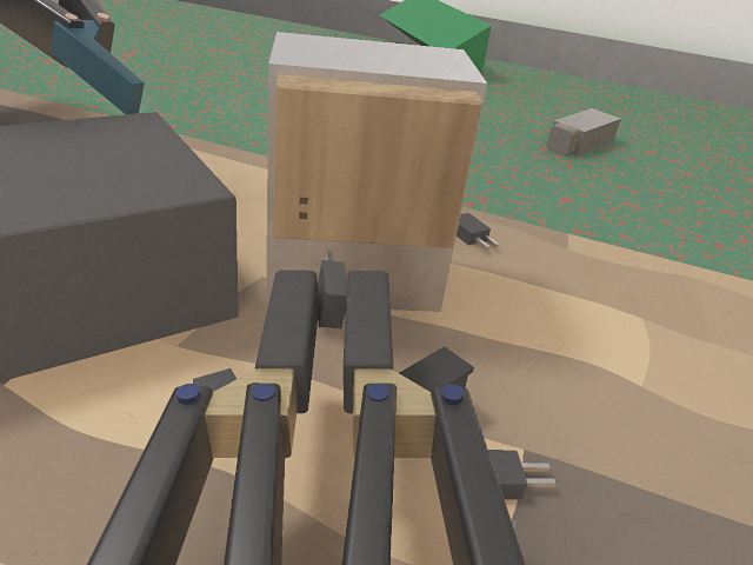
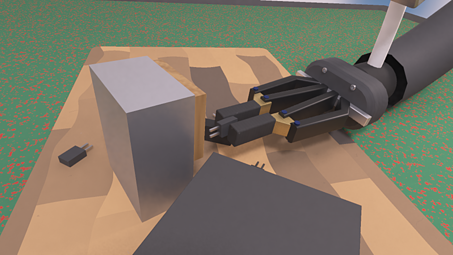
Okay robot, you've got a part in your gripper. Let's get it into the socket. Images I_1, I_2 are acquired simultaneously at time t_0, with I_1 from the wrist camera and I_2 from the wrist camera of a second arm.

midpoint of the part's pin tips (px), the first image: (327, 260)
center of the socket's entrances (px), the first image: (303, 209)
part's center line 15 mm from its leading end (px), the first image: (331, 290)
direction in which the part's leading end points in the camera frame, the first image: [-0.14, -0.57, 0.81]
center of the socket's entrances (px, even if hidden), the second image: (197, 136)
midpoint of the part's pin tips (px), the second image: (209, 133)
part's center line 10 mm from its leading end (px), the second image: (220, 129)
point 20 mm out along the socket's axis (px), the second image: (221, 128)
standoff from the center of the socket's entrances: 15.6 mm
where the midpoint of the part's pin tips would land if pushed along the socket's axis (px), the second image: (191, 140)
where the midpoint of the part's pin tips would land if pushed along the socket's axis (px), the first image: (326, 233)

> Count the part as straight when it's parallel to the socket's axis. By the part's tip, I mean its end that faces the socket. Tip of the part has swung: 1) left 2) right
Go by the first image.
1

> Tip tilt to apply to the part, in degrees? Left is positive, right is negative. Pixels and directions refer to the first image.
-4°

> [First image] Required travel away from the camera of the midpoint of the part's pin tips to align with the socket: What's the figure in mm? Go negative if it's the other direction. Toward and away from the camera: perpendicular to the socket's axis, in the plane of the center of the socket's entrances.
-8.4

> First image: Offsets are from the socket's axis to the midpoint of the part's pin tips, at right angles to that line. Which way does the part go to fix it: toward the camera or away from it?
Toward the camera, 8.4 mm.

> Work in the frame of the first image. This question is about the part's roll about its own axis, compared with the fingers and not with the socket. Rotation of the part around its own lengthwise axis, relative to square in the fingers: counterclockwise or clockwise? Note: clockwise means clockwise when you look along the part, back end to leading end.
clockwise

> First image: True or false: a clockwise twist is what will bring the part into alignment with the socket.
False

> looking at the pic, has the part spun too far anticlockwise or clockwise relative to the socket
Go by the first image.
clockwise
